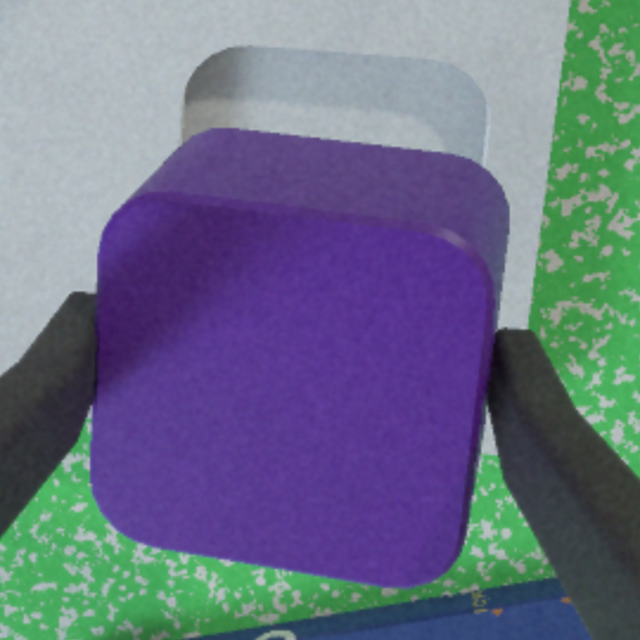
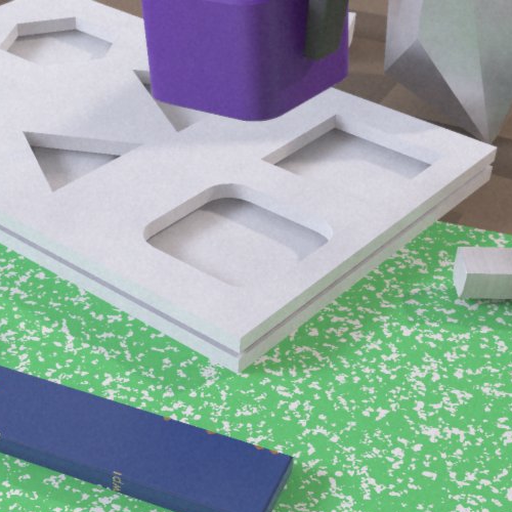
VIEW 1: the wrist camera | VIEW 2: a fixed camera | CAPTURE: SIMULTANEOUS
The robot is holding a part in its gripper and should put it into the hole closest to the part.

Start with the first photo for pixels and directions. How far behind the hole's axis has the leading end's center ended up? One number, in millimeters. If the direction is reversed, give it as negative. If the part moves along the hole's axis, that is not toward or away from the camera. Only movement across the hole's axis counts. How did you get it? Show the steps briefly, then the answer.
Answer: The first photo: leading end at (325,303), hole at (327,201)
The second photo: leading end at (250,85), hole at (238,232)
Let g be the gap along the axis, d the offset away from the first photo's camera, and s the offset to the right in the first photo
s ≈ 0.4 mm
In the first photo it looks 12.1 mm out along the axis: 0.29 g + 0.96 d = 12.1
In the second photo it looks 37.4 mm out along the axis: 0.84 g - 0.44 d - 0.3 s = 37.4
Solving: g = 44.3 mm, d = -0.8 mm
So: -0.8
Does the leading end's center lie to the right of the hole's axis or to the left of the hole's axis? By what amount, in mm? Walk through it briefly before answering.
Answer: Leading end at (325,303), hole at (327,201)
Gap along the axis ≈ 44.1 mm
Pushed straight in, it lands at (330,195)
Its miss has a component of 2.4 px to the right
Scale that way ≈ 6.92 px/mm
Offset = 2.4 / 6.92 = 0.3 mm
So: right, 0.3 mm
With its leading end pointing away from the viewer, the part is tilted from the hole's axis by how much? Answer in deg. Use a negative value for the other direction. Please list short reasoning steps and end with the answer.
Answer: Leading end at (325,303)
20 mm back along its center line: (295,366)
If it were straight, that would be at (323,369)
The difference has a component of 0.5 px toward the viewer
At about 8.63 px/mm, that's 0.5 / 8.63 = 0.1 mm
Its tail end leans asin(0.1 / 20) = 0° that way
So: 0
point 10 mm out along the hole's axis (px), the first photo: (326,222)
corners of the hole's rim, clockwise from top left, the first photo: (184,40), (497,64), (463,354), (169,329)
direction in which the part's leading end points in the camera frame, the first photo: [0.23, -0.30, 0.93]
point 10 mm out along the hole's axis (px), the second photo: (240,201)
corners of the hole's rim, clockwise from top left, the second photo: (129,234), (226,177), (345,229), (251,296)
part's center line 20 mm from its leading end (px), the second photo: (245,6)
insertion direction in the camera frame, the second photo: [-0.01, 0.75, 0.66]
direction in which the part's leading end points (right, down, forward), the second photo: [0.10, 0.81, 0.58]
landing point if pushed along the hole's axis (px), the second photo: (240,231)
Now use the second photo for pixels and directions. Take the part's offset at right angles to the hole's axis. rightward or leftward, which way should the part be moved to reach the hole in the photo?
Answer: leftward
